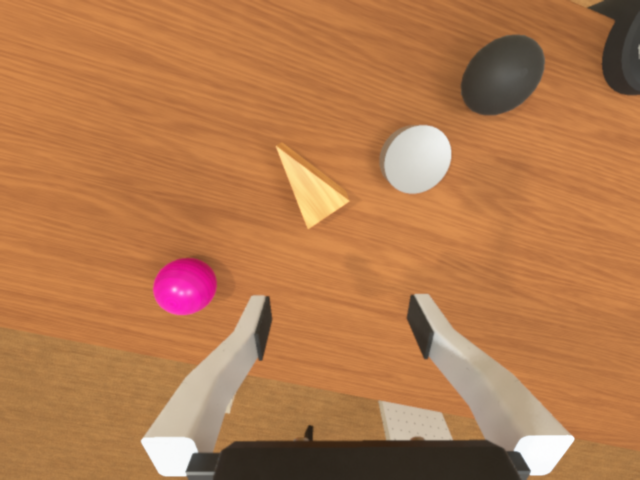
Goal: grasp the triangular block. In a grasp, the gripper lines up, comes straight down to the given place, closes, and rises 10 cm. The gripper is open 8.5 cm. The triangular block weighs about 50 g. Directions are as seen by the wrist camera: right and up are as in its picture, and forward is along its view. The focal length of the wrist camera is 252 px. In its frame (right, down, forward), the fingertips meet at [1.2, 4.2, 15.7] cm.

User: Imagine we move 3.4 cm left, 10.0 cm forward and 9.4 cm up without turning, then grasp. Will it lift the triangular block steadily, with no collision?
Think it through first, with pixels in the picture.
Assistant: Open fingertips: [256, 189] and [339, 188]
Their height above the table: 2.6 cm
Way in: a finger hits the triangular block at [342, 195].
Answer: No

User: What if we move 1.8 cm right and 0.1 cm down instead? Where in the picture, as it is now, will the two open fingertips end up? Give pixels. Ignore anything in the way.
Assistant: [300, 309] and [437, 307]

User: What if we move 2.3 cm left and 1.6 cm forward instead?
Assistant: [242, 301] and [366, 300]

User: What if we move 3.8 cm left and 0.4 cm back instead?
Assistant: [207, 309] and [348, 308]

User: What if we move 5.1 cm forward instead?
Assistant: [283, 291] and [386, 290]

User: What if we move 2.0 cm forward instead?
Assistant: [276, 300] and [398, 299]

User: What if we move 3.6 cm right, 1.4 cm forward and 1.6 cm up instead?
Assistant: [328, 279] and [455, 277]

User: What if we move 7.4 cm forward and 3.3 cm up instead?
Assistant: [286, 249] and [379, 248]

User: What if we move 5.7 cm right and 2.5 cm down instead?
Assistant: [363, 348] and [500, 347]
